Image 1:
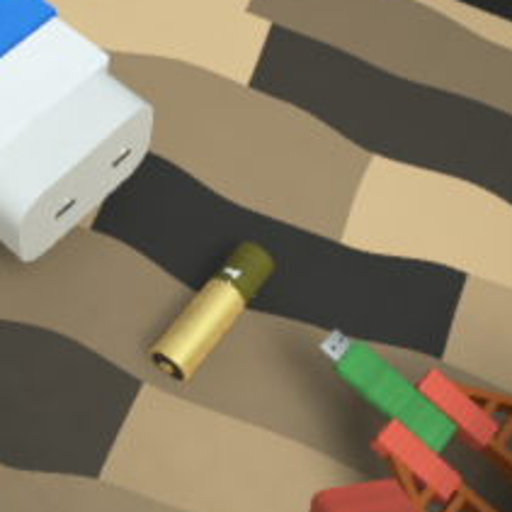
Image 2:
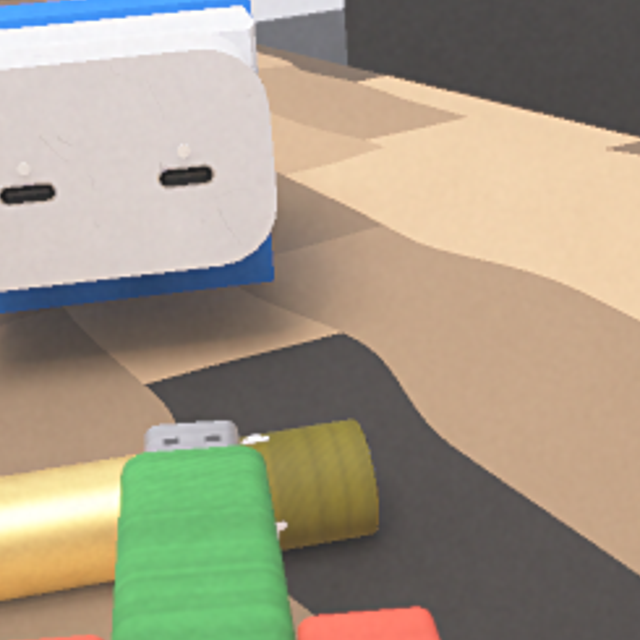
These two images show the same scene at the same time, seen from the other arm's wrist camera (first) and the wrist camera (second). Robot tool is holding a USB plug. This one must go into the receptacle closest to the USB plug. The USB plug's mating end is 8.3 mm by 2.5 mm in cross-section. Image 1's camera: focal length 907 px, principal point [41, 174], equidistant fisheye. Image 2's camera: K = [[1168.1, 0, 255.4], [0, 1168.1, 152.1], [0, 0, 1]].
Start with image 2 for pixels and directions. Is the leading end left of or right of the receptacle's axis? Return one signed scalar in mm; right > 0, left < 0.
-3.1
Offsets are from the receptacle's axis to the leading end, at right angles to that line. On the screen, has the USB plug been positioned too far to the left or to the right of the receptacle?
It has been positioned too far to the left.
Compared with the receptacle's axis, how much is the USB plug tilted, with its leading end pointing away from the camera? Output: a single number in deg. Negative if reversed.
-1
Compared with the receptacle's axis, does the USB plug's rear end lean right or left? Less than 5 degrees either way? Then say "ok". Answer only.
ok
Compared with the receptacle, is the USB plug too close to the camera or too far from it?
Too far
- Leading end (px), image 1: [326, 338]
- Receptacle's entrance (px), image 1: [121, 158]
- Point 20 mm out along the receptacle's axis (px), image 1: [169, 196]
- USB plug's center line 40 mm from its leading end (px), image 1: [428, 427]
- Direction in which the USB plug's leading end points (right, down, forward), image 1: [-0.69, -0.61, 0.38]
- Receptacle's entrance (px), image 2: [186, 176]
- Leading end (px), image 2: [191, 434]
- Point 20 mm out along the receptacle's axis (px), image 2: [192, 212]
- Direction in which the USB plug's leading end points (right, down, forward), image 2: [-0.08, -0.26, 0.96]
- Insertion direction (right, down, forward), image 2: [-0.10, -0.24, 0.97]
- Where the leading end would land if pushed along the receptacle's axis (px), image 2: [167, 183]
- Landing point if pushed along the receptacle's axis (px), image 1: [114, 165]
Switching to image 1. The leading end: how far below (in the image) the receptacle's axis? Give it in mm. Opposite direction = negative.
3.1
